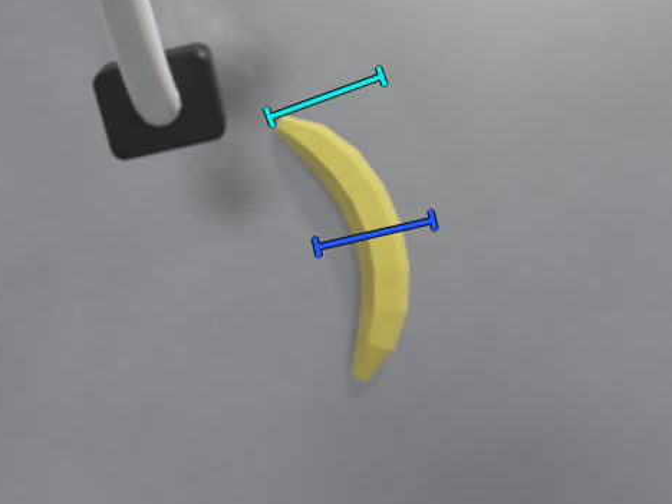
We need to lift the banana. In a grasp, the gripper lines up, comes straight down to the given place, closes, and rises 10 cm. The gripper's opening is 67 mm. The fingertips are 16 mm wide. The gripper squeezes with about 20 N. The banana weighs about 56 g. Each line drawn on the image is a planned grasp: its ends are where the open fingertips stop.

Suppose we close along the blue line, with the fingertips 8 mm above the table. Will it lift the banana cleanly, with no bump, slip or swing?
Yes
